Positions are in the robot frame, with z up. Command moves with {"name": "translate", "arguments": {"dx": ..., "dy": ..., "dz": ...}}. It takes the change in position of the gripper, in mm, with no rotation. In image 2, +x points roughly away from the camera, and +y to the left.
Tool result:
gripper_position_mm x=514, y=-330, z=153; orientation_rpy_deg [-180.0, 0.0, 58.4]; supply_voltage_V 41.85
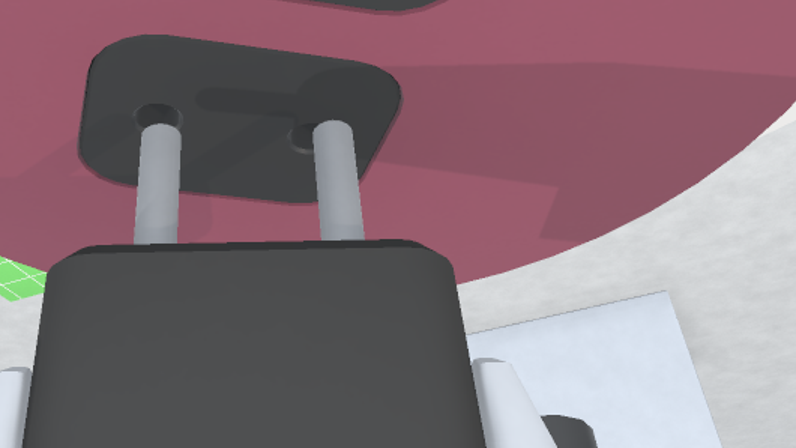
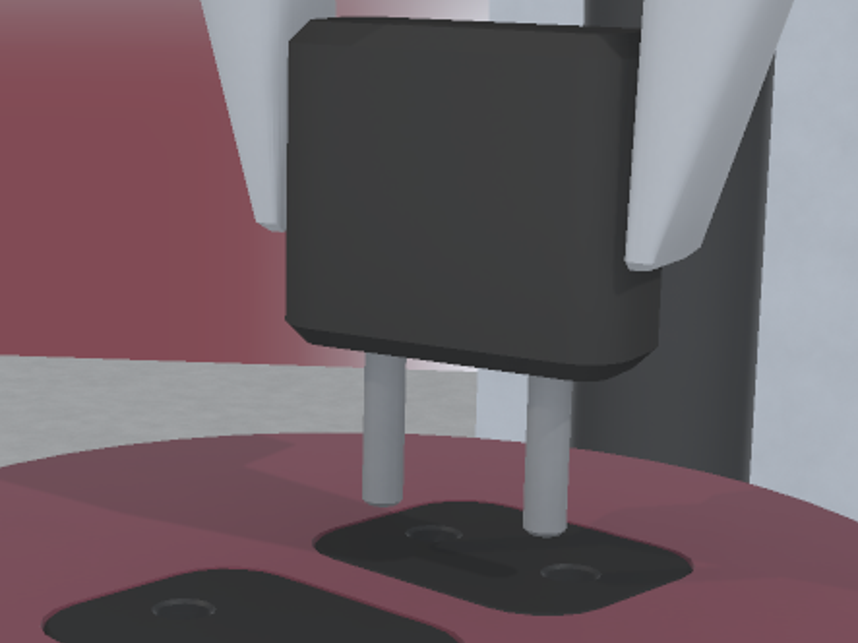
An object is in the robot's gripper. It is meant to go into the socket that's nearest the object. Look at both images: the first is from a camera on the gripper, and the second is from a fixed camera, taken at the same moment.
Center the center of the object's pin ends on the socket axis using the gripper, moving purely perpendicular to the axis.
{"name": "translate", "arguments": {"dx": 5, "dy": -5, "dz": 0}}
